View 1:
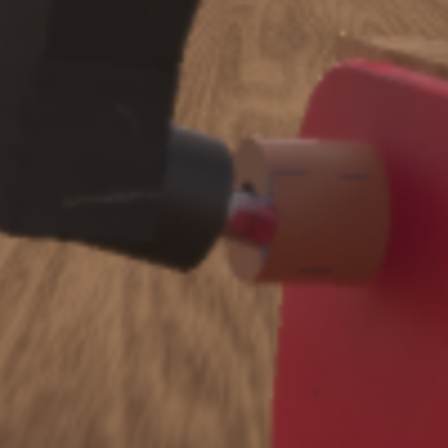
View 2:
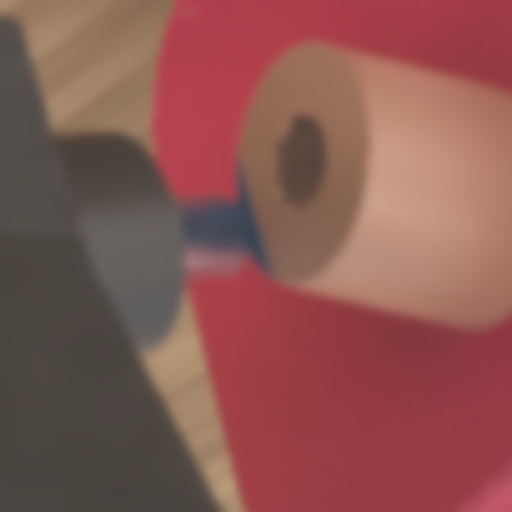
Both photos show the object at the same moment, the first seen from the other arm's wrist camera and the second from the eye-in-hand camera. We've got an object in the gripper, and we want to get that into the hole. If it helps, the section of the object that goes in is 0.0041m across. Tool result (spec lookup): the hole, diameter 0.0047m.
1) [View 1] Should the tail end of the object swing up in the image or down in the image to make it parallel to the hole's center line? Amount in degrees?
Down, 13 degrees
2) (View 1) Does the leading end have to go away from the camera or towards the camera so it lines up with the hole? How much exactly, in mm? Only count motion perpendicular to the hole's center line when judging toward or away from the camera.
Away, 6 mm
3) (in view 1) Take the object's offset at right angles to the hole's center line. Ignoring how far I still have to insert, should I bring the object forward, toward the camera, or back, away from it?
I should bring it back.
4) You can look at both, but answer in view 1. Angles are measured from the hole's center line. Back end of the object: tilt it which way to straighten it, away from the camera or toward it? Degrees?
Away from the camera, 8°
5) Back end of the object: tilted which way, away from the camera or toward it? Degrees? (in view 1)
Toward the camera, 8°
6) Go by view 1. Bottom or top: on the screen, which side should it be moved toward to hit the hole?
top
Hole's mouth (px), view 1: (246, 210)
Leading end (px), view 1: (266, 224)
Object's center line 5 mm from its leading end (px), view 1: (212, 209)
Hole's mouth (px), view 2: (299, 161)
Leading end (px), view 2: (227, 234)
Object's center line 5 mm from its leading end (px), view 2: (144, 239)
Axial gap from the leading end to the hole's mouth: 1 mm
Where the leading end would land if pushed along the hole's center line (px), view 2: (237, 237)
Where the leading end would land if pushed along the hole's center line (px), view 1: (273, 225)
